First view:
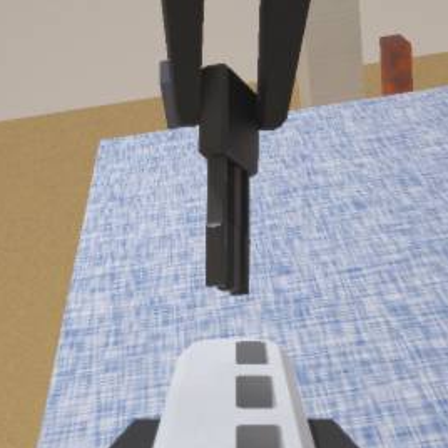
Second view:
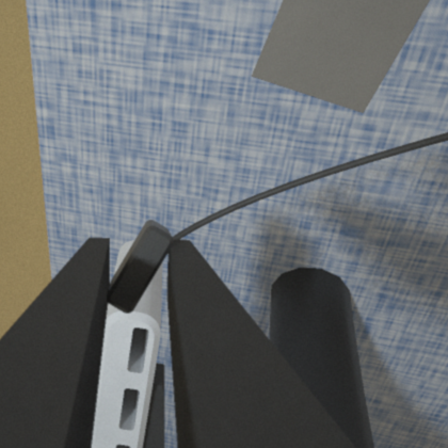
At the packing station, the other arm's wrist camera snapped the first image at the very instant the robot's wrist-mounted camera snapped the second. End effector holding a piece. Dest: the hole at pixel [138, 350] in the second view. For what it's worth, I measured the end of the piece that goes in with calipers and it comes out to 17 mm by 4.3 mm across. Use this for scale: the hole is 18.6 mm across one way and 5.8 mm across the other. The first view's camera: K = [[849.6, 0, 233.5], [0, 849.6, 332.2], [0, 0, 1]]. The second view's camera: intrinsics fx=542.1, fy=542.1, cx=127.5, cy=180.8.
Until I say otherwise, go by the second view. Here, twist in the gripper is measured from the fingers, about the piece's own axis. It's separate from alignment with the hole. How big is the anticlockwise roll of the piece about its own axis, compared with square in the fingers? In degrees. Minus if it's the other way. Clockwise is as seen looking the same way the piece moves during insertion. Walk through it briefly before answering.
Across its leading end, its midline runs from x=134, y=241 to x=145, y=247
Square in the fingers, that would run from x=133, y=244 to x=146, y=244
So it's rolled about 30° clockwise
Answer: -30

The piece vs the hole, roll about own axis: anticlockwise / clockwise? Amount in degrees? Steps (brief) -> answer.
Across its leading end, its midline runs from x=134, y=241 to x=145, y=247
Matched to the hole, that would run from x=133, y=243 to x=146, y=245
So it's rolled about 23° clockwise
Answer: 23 degrees clockwise

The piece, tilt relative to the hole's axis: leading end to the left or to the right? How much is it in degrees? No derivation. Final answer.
1 degree left

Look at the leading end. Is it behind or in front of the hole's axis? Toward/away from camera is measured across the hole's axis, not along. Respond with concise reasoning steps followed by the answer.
The second view: leading end at x=140, y=244, hole at x=138, y=350
The first view: leading end at x=227, y=290, hole at x=251, y=352
Let g be the gap along the axis, d the offset away from the second view's camera, and s the offset to the right in the second view
s ≈ -3.1 mm
In the second view it looks -32.4 mm out along the axis: 0.57 g + 0.82 d + 0.01 s = -32.4
In the first view it looks 13.9 mm out along the axis: 0.97 g - 0.22 d + 0.01 s = 13.9
Solving: g = 4.7 mm, d = -42.7 mm
Answer: In front

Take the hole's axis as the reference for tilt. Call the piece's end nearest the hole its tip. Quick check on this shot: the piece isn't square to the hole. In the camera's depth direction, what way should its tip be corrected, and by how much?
Toward the camera, 17°

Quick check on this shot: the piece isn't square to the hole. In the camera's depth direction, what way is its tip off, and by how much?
Away from the camera, 17°
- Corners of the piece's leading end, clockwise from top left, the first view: x=205, y=286, x=223, y=285, x=249, y=295, x=232, y=295
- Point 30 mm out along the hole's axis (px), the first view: x=252, y=180
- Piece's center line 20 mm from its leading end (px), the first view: x=229, y=204
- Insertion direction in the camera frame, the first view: [0.00, 0.98, 0.20]
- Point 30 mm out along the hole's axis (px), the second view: x=132, y=410
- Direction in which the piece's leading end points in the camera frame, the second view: [0.02, 0.00, 1.00]
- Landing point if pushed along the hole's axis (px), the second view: x=140, y=238
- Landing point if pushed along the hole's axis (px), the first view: x=228, y=310
